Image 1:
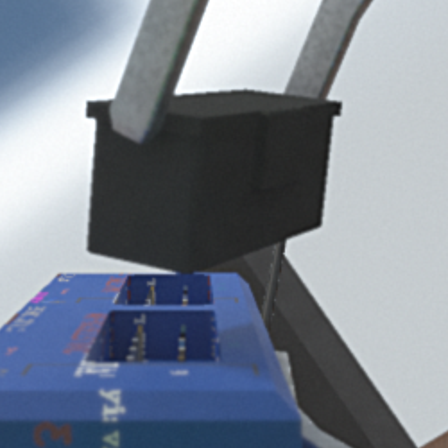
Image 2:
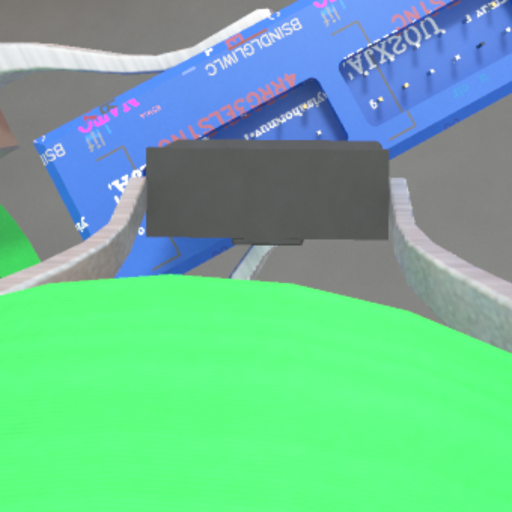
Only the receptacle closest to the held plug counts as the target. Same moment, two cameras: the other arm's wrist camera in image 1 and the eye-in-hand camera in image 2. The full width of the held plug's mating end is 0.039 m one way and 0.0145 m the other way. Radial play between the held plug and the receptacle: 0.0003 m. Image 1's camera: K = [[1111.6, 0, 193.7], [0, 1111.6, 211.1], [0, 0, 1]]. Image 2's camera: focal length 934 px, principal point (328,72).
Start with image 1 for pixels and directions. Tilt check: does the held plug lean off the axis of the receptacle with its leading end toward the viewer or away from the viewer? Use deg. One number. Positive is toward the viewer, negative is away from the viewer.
-8
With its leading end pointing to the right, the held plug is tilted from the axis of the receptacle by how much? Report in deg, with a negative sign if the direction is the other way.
-5
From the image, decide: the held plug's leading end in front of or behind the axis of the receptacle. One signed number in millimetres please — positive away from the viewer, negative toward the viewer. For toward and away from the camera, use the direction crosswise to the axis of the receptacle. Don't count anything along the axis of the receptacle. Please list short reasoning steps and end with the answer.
Leading end at (214,238), receptacle at (158,332)
Gap along the axis ≈ 11.6 mm
Pushed straight in, it lands at (214,328)
Its miss has a component of 4.4 px away from the viewer
Scale that way ≈ 1.29 px/mm
Offset = 4.4 / 1.29 = 3.4 mm
Final answer: 3.4
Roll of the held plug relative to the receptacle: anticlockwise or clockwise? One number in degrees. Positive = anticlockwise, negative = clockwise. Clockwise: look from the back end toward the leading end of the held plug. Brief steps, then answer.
Across its leading end, its midline runs from (166,228) to (265,248)
Matched to the receptacle, that would run from (158,233) to (270,243)
So it's rolled about 29° clockwise
Final answer: -29
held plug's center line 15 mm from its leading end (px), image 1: (225,122)
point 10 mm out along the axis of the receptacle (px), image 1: (158,253)
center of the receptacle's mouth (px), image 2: (245,155)
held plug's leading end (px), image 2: (277,178)
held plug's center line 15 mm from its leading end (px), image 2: (268,191)
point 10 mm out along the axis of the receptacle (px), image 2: (243,153)
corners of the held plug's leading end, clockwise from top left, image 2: (172,138), (382,140), (382,218), (172,216)
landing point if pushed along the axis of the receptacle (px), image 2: (278,178)
